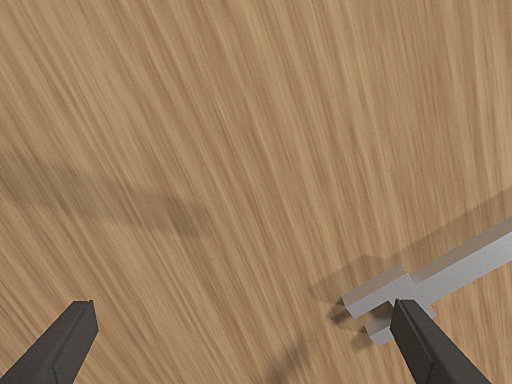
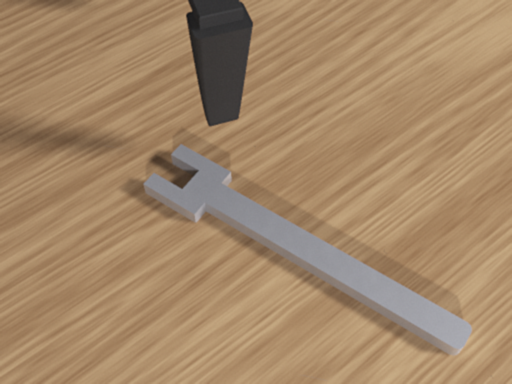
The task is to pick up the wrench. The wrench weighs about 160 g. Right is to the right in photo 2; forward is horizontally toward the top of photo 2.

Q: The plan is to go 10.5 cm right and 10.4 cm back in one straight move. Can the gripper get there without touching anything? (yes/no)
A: yes
